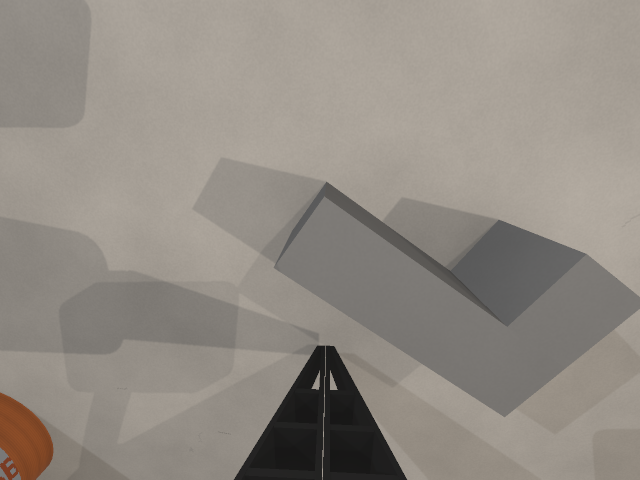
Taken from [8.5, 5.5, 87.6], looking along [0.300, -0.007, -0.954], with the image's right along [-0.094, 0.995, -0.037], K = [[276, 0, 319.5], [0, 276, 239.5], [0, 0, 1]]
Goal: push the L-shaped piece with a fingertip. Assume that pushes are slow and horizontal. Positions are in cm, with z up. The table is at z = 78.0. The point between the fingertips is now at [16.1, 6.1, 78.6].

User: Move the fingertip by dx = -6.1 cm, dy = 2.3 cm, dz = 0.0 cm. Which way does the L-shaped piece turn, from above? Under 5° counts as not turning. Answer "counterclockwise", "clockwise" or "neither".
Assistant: clockwise

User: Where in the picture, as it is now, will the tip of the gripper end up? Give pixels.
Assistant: [413, 210]

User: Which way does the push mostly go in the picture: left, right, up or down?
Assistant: up

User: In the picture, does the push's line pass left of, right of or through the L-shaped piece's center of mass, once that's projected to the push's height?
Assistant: Left of it

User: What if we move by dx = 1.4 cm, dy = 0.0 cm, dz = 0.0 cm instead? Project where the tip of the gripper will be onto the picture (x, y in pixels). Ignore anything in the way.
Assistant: [323, 384]
